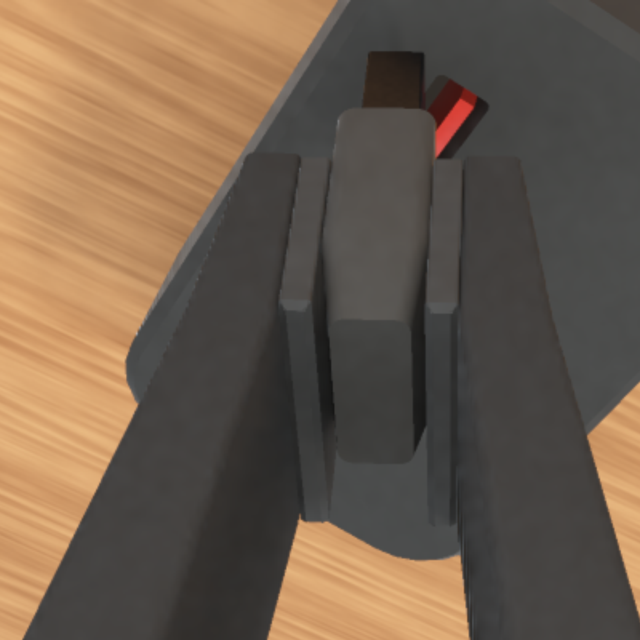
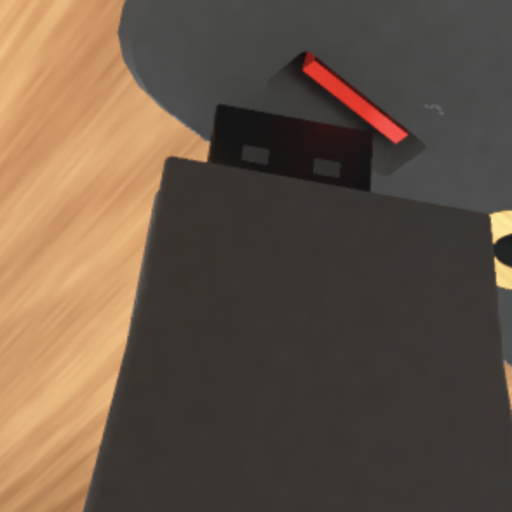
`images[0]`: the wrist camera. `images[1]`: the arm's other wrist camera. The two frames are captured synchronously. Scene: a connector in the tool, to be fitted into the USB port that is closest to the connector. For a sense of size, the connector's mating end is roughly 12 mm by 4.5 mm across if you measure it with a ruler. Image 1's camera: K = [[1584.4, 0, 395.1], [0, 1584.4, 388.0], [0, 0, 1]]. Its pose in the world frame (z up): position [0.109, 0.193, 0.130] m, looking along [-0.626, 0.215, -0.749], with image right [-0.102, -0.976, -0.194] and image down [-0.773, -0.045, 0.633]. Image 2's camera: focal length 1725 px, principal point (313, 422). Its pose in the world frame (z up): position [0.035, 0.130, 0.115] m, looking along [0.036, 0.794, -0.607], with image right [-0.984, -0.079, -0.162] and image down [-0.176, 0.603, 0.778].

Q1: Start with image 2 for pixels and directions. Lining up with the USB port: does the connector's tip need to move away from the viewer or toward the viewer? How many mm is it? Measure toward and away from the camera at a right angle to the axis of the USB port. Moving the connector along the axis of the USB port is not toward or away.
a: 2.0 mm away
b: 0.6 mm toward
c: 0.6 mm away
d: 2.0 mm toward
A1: d
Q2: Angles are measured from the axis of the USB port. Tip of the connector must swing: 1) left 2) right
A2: 2
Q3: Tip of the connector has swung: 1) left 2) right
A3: 1
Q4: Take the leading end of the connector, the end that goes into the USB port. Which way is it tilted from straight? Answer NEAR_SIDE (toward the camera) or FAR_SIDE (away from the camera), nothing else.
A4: FAR_SIDE
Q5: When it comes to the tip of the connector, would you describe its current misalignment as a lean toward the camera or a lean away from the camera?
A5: Away
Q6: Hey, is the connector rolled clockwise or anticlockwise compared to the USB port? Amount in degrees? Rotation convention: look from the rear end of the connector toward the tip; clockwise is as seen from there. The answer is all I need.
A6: Anticlockwise, 31.2 degrees
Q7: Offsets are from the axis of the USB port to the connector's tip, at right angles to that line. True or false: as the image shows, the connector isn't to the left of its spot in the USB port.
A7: False
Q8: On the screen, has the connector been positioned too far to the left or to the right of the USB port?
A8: It has been positioned too far to the left.
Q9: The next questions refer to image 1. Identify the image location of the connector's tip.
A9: (398, 112)
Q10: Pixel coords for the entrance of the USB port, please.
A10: (426, 142)
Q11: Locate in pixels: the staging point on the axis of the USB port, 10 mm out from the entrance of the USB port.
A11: (404, 207)
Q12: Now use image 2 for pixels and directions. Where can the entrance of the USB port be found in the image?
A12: (346, 115)
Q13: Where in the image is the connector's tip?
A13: (290, 140)
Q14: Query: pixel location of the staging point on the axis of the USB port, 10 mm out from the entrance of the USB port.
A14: (325, 208)
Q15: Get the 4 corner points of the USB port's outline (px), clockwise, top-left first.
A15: (262, 84), (305, 48), (429, 146), (384, 178)
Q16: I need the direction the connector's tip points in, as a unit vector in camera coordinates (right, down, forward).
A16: [0.05, -0.71, 0.71]
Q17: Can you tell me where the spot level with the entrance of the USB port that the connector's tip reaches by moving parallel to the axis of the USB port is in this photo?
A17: (294, 123)
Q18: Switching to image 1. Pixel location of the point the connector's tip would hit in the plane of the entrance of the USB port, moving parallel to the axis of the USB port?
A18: (402, 101)
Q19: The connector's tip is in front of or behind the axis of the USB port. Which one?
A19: In front
